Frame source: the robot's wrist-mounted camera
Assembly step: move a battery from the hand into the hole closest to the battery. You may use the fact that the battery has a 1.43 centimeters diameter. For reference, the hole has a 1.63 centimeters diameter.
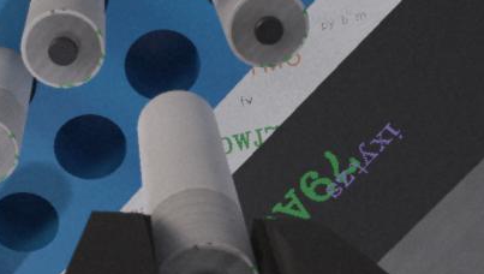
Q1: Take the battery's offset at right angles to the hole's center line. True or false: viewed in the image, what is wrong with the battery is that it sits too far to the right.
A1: True
